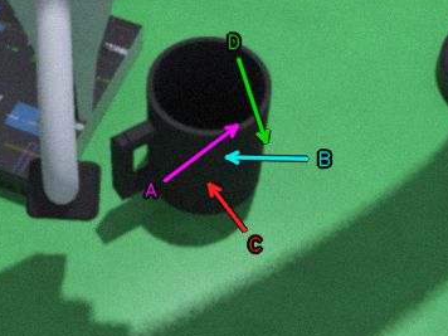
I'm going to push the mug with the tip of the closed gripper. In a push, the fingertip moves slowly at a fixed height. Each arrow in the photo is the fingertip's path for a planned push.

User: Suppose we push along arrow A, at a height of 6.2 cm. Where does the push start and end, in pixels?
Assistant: From [165, 180] to [237, 126]

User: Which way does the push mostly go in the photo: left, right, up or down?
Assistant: right

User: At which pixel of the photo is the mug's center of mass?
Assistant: [197, 137]

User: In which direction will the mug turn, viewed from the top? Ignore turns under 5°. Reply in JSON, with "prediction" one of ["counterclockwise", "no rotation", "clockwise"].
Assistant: {"prediction": "counterclockwise"}
